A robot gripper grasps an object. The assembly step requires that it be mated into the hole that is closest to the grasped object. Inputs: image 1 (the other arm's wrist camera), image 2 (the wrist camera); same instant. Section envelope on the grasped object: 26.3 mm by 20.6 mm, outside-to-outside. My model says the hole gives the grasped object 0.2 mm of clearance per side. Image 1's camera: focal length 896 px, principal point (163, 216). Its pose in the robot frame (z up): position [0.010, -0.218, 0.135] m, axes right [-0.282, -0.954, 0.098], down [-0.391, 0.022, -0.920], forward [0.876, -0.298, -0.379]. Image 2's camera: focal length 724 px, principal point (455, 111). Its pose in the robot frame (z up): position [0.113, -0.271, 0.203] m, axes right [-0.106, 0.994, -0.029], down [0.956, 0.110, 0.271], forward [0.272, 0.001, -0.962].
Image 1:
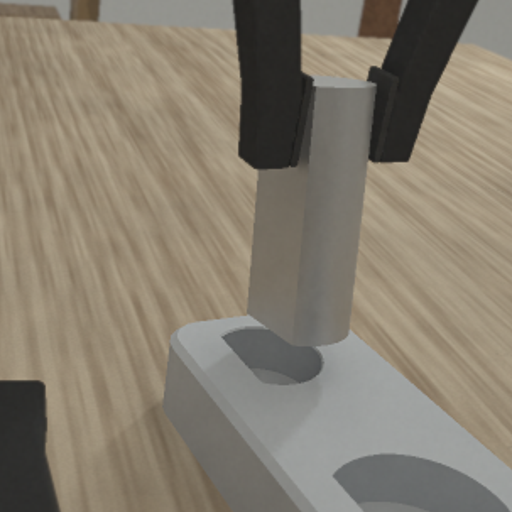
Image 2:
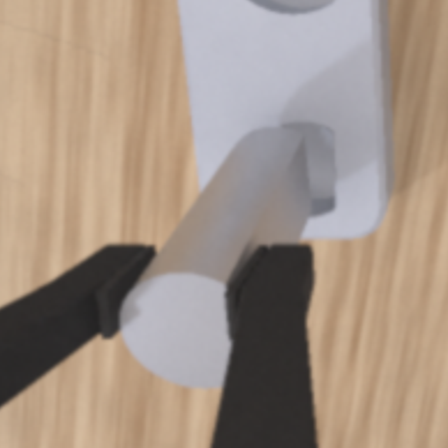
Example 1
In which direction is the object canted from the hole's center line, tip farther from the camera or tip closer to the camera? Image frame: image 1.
Closer
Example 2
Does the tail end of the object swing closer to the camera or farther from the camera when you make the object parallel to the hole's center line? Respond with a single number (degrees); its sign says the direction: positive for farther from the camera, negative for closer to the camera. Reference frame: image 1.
-7
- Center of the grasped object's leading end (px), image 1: (294, 325)
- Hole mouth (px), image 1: (268, 353)
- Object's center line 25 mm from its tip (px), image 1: (304, 227)
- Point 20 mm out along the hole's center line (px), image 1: (280, 282)
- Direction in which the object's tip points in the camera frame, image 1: [-0.05, 0.97, 0.25]
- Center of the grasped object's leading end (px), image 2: (279, 173)
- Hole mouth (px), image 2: (305, 170)
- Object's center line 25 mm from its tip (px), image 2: (250, 227)
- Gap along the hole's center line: 9.1 mm
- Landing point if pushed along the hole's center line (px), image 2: (288, 161)
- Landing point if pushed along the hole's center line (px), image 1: (289, 357)
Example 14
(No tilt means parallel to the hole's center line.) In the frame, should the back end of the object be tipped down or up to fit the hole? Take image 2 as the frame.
up
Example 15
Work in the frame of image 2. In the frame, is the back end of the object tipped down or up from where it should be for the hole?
down
